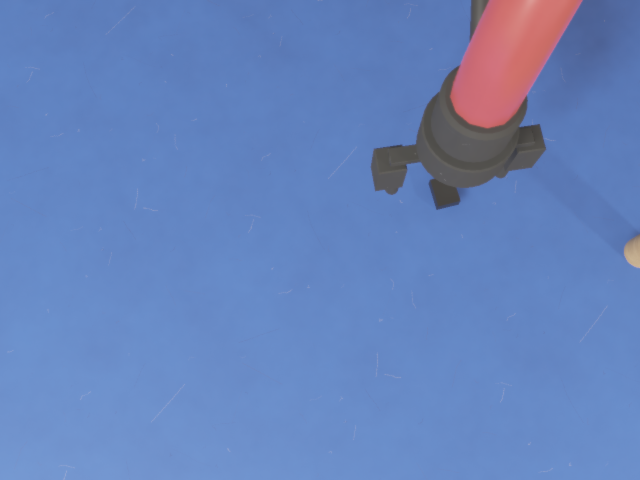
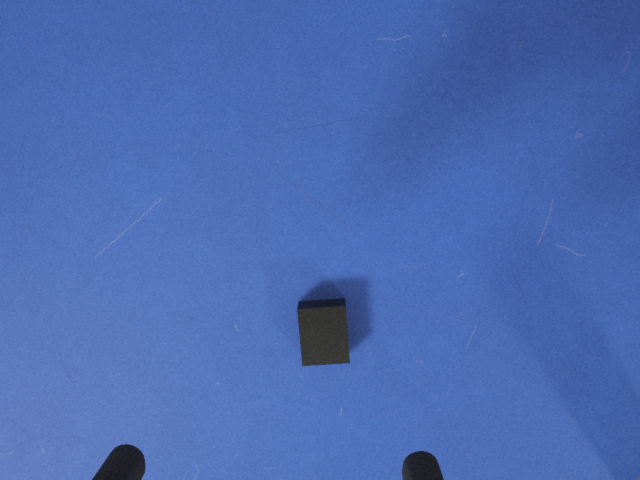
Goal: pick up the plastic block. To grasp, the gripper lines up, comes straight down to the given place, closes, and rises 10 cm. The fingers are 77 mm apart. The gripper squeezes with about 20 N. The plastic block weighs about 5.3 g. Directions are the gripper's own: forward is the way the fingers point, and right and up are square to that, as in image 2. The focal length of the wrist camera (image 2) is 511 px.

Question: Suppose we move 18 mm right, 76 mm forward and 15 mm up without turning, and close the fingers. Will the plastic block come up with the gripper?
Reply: Yes

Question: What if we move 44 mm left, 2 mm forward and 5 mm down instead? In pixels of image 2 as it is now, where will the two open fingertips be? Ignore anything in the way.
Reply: (10, 468) and (256, 473)

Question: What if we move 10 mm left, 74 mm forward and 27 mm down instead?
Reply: (186, 410) and (354, 414)

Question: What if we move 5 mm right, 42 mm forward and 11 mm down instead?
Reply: (198, 418) and (397, 422)
